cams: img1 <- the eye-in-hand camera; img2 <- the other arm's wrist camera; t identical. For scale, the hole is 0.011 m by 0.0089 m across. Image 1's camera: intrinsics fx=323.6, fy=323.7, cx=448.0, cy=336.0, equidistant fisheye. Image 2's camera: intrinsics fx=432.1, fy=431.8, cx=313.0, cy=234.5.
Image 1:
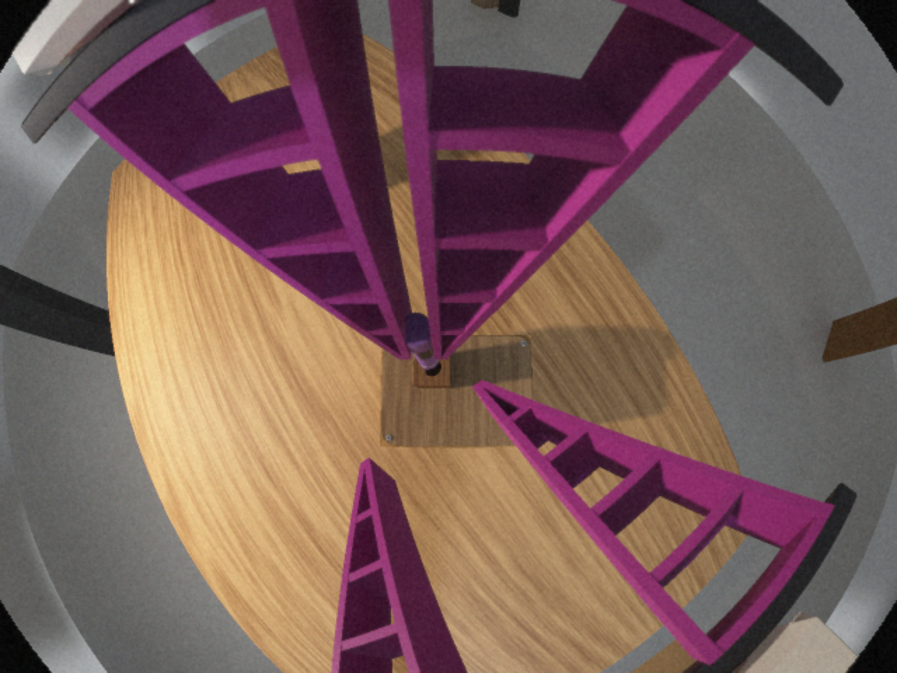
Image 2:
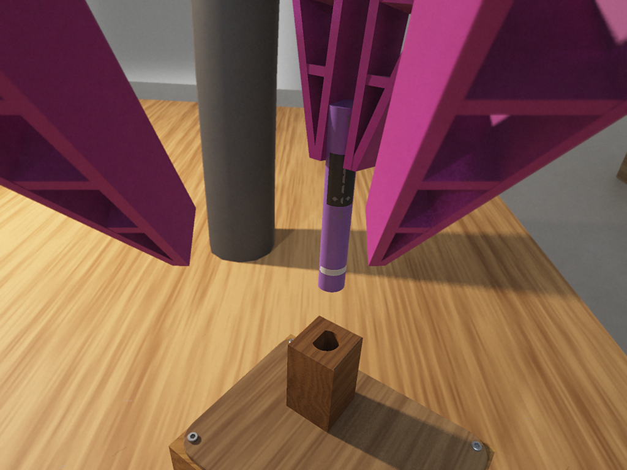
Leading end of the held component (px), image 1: [428, 359]
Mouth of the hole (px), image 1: [431, 366]
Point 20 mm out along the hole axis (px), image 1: [429, 361]
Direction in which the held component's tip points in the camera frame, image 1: [0.00, 0.21, 0.98]
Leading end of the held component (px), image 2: [330, 283]
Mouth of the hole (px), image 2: [326, 340]
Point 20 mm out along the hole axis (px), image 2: [329, 300]
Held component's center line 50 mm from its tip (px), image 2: [341, 148]
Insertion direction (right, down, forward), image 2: [-0.05, 0.85, 0.52]
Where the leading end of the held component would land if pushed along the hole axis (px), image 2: [326, 339]
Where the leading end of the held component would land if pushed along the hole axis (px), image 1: [431, 365]

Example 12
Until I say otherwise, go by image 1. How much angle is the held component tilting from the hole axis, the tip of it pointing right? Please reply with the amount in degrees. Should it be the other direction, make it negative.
0

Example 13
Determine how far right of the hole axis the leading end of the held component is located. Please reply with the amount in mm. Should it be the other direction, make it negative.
-0.2

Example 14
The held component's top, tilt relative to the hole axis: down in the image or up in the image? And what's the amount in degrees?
0°

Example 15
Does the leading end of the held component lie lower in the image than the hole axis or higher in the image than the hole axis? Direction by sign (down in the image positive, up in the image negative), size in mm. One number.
-0.3
